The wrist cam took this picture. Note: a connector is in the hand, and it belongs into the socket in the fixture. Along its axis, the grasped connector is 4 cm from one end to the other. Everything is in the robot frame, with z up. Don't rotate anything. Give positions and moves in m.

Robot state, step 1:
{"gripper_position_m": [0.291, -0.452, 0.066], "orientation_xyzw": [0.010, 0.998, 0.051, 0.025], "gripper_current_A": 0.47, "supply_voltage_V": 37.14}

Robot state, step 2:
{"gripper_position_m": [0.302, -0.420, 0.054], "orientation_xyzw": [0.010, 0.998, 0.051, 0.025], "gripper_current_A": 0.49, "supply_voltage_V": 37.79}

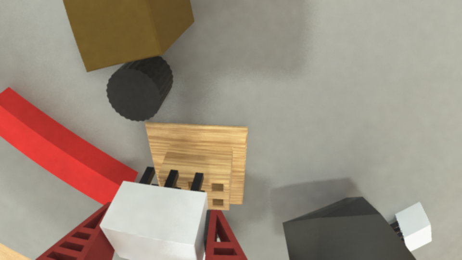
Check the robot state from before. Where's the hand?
[0.302, -0.420, 0.054]
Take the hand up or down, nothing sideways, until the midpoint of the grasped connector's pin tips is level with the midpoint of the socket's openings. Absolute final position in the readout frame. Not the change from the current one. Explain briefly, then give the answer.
Now at [0.302, -0.420, 0.054]
Move by [0.000, 0.000, -0.003]
x: 0.302 + 0.000 = 0.302
y: -0.420 + 0.000 = -0.420
z: 0.054 - 0.003 = 0.051
=> [0.302, -0.420, 0.051]
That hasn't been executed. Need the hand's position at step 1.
[0.291, -0.452, 0.066]
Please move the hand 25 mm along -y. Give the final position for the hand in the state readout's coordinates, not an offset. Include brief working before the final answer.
Now at [0.302, -0.420, 0.054]
Move by [0.000, -0.025, 0.000]
x: 0.302 + 0.000 = 0.302
y: -0.420 - 0.025 = -0.445
z: 0.054 + 0.000 = 0.054
=> [0.302, -0.445, 0.054]
